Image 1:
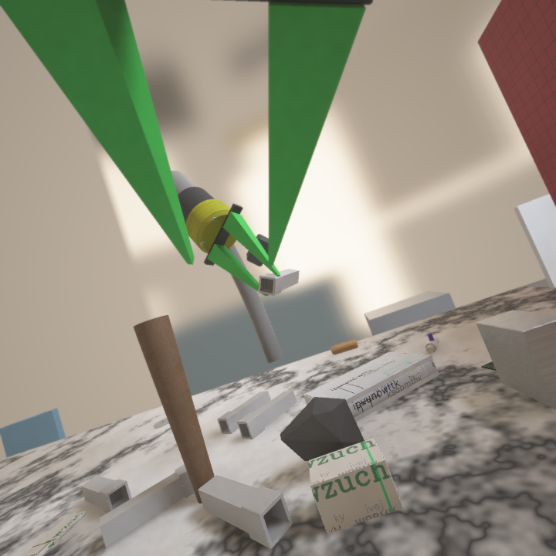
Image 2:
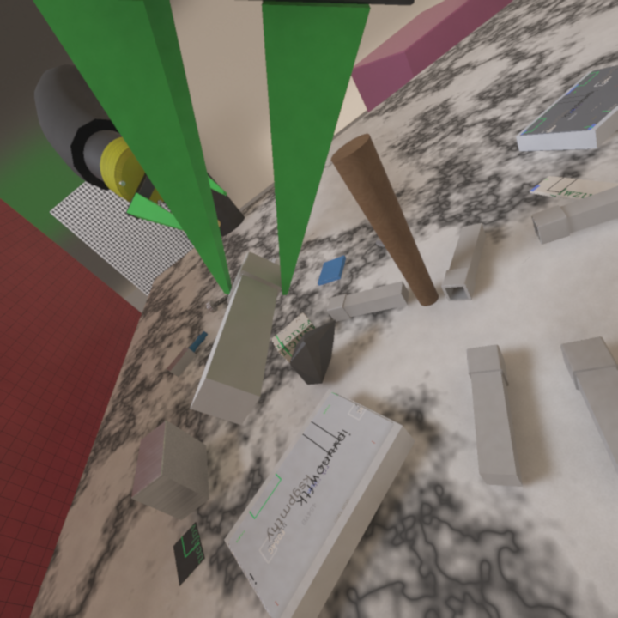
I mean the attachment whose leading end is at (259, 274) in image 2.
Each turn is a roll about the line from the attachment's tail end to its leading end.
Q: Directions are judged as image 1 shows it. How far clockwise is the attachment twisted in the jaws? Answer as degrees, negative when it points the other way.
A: -26
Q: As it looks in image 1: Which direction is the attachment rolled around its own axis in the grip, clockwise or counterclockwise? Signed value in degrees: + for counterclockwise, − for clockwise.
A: +26
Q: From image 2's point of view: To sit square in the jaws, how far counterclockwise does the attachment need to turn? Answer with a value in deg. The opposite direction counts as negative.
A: +26
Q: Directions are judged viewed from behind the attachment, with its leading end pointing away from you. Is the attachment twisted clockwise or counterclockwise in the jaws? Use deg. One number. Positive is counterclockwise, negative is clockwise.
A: -26
